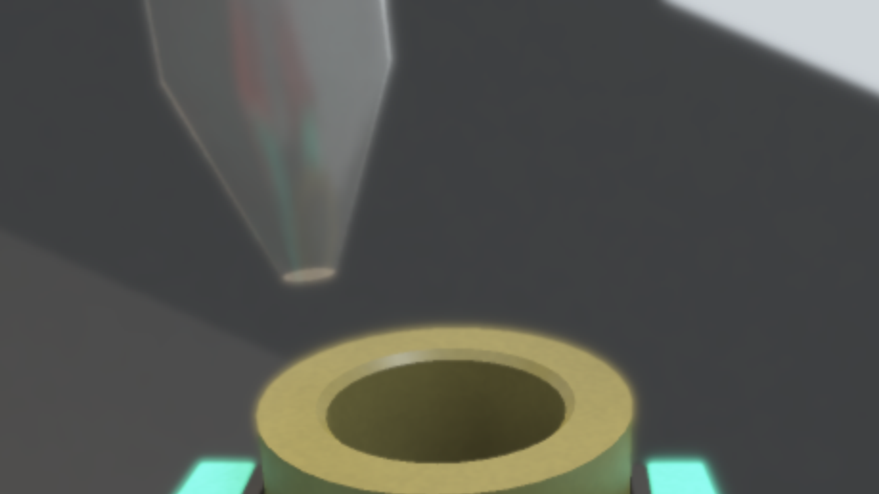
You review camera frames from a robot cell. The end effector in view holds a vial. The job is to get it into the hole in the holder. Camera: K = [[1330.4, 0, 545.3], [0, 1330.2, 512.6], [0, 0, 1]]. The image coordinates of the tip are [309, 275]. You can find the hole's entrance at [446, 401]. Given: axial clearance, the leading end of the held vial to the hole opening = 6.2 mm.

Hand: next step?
Swing the vial's rear end 4 degrees to the right and 7 degrees toward the viewer, pivoting on its tip. Shift the vial 0.011 m to the right and 0.015 m toward the viewer. Then push it straight in.
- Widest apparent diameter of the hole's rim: 240 px
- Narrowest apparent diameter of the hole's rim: 106 px
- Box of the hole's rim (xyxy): [325, 352, 565, 458]
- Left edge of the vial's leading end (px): [281, 278]
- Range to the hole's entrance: 11.3 cm
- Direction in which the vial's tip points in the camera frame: [0.08, 0.91, 0.41]
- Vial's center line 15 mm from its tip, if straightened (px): [292, 106]
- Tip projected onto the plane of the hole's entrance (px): [315, 338]
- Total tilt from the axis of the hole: 8 degrees
